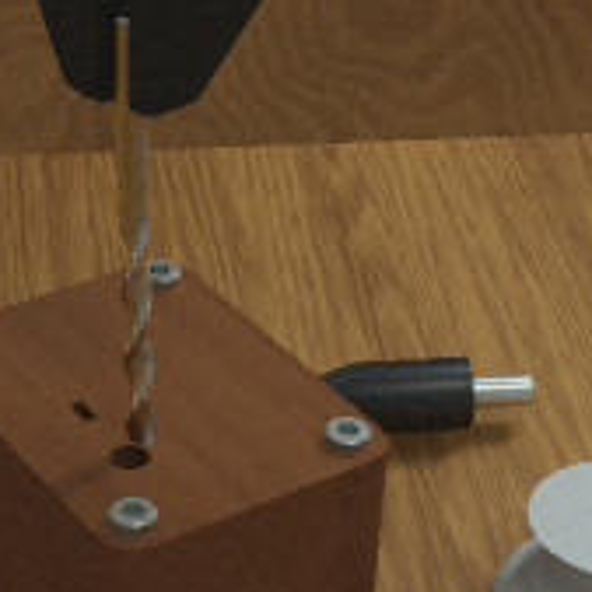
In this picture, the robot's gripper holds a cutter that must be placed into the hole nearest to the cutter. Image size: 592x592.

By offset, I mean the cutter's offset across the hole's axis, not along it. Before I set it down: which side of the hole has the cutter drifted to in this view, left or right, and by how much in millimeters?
Right, 1.4 millimeters

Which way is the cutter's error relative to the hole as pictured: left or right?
Right

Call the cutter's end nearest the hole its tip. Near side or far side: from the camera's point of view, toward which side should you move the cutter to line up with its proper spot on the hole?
Near side

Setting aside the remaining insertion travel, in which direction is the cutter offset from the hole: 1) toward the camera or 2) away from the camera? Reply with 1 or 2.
2

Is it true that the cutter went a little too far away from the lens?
Yes
